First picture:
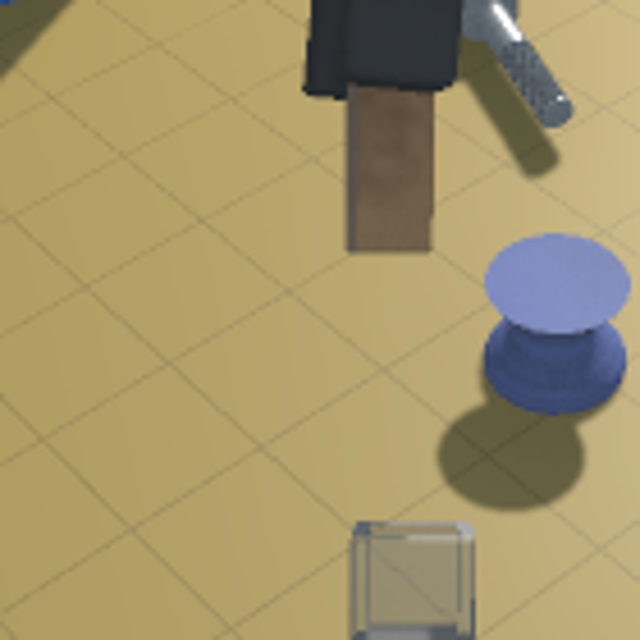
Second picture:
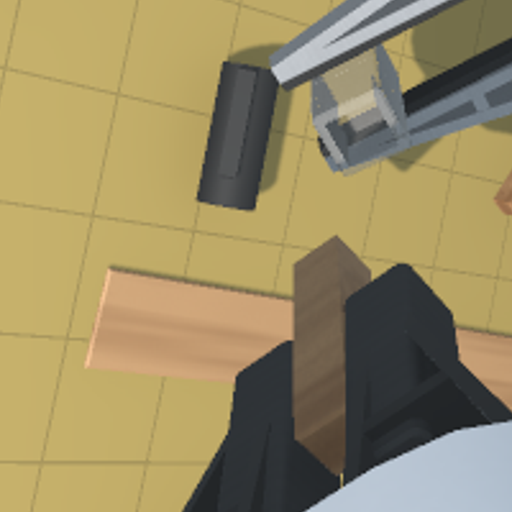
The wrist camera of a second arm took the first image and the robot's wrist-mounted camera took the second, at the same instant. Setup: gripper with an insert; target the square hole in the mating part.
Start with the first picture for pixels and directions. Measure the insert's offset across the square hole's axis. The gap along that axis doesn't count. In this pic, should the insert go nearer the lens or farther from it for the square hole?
Nearer
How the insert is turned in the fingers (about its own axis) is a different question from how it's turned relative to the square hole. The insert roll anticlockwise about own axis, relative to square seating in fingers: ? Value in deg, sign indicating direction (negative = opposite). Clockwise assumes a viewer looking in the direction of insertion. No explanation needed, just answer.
0
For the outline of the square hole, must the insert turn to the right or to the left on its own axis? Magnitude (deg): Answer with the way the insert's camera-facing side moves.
12° left
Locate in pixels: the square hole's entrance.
(413, 528)
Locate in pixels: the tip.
(387, 254)
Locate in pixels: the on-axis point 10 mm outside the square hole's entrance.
(414, 417)
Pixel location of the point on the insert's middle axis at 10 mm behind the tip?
(389, 146)
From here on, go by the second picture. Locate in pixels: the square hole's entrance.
(361, 134)
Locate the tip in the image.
(331, 265)
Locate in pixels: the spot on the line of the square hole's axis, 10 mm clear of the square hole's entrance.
(365, 169)
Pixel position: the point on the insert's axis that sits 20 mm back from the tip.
(337, 365)
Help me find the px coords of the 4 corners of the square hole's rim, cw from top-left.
(324, 124), (374, 100), (399, 144), (349, 167)
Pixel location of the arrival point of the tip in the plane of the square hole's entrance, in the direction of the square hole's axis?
(326, 168)
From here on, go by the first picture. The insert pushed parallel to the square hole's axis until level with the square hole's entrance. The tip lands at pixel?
(385, 518)
